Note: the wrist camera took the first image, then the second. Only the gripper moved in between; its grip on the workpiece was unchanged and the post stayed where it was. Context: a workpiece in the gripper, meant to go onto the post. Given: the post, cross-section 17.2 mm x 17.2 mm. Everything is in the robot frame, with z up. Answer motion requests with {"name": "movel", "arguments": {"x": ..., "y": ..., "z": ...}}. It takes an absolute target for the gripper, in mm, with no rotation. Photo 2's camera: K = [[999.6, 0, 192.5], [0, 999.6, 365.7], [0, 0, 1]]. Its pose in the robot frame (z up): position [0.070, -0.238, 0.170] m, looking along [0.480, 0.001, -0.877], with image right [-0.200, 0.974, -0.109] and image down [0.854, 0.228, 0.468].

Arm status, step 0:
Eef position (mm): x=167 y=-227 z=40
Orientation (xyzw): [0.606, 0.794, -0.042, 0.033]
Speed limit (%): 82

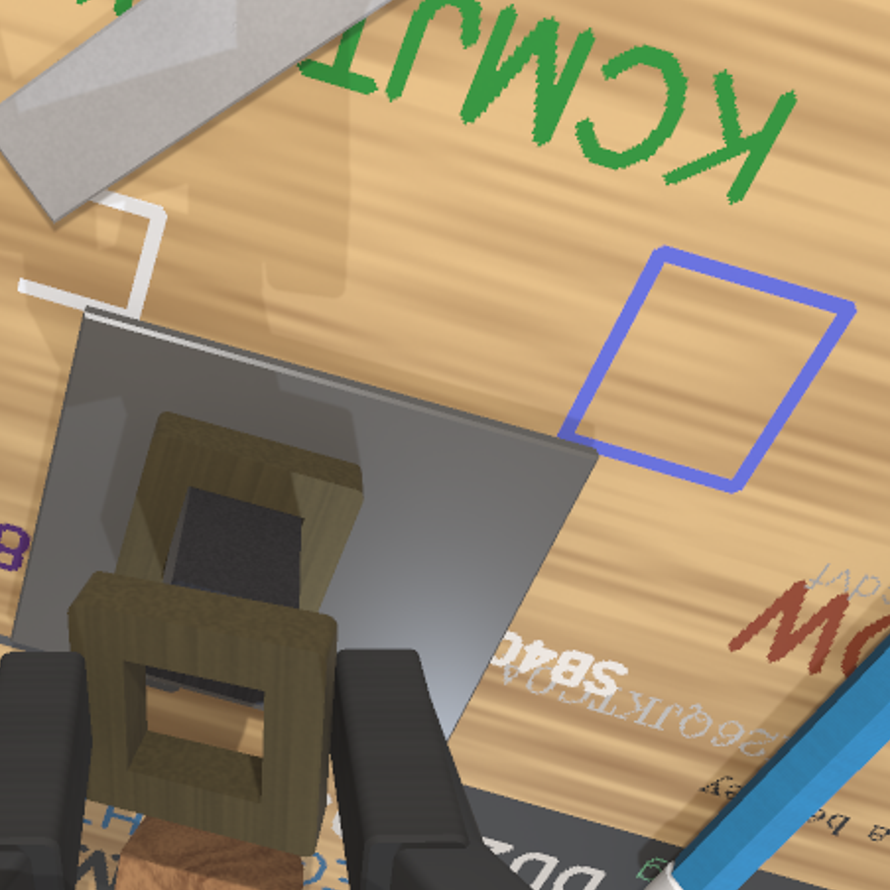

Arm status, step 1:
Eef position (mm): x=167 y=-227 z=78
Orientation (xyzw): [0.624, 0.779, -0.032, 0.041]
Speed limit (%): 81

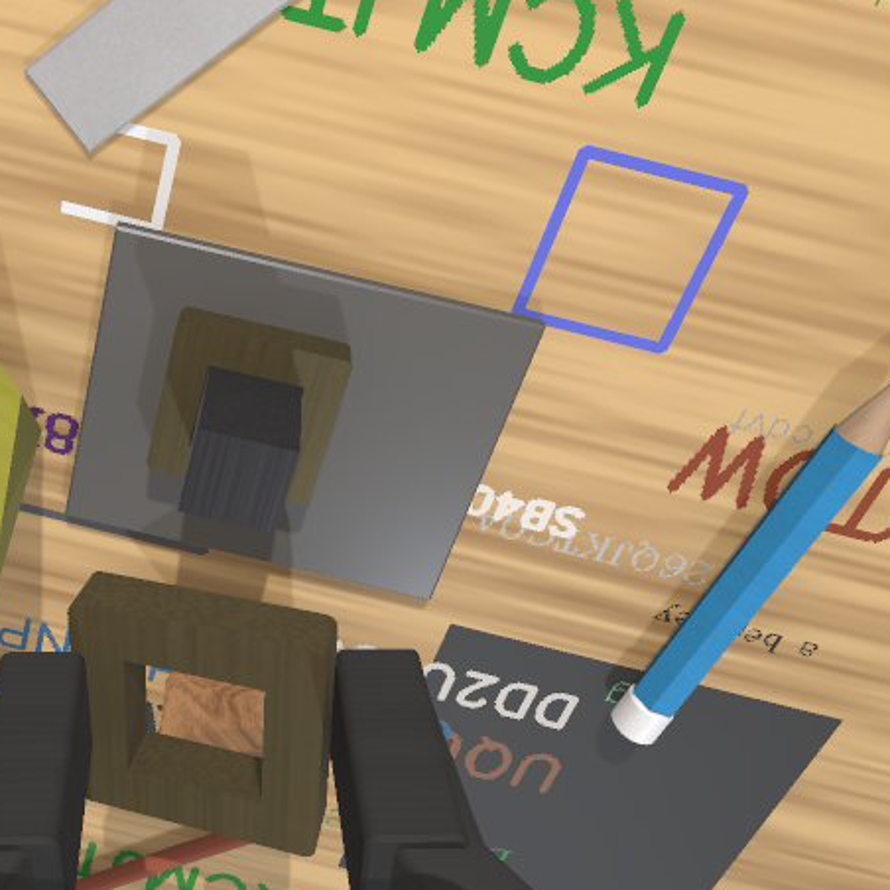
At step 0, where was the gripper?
x=167 y=-227 z=40
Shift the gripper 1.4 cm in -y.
{"name": "movel", "arguments": {"x": 167, "y": -241, "z": 78}}
